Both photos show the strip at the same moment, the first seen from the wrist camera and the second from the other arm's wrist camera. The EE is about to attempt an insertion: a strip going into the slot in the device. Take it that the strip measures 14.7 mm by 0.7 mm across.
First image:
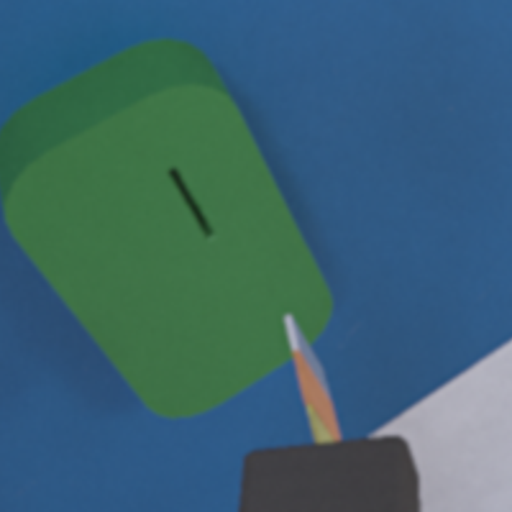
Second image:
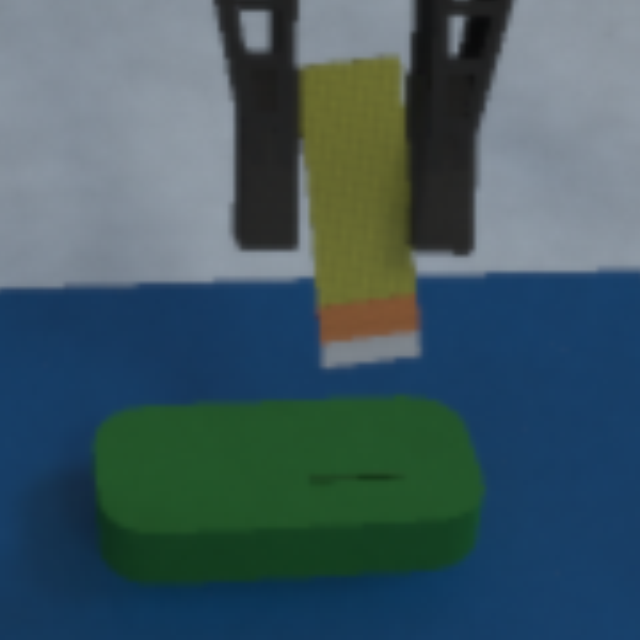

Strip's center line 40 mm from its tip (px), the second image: [352, 105]

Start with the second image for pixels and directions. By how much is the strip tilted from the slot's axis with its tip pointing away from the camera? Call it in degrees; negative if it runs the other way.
-10

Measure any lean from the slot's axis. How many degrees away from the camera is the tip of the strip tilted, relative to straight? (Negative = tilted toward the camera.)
-10°
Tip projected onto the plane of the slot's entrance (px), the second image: [357, 498]

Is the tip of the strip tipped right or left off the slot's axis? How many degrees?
Right, 9°

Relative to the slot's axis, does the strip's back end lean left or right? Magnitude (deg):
Left, 9°

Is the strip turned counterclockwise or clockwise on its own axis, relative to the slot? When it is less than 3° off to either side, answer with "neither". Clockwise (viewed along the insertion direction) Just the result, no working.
neither
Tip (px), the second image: [371, 360]

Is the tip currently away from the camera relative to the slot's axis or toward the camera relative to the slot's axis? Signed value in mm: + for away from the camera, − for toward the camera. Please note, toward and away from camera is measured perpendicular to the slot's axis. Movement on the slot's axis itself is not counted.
-5

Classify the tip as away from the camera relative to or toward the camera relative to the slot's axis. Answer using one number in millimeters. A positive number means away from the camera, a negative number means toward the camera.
-5
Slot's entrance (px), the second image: [356, 476]
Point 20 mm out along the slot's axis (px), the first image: [241, 317]

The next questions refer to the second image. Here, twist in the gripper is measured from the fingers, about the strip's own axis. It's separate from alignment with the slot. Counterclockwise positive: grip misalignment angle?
+3°

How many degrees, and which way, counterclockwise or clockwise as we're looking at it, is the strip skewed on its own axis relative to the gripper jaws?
3 degrees counterclockwise
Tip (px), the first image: [304, 344]
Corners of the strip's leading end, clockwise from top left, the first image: [284, 316], [290, 314], [322, 369], [317, 371]
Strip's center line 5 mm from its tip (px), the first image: [314, 386]
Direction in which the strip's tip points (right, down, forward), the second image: [0.10, 0.88, 0.46]
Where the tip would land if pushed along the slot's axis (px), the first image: [227, 188]
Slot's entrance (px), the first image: [192, 205]

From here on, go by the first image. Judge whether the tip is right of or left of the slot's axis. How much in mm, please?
Right, 5 mm

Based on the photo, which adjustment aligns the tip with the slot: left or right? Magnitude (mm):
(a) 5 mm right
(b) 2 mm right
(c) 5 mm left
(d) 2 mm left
c
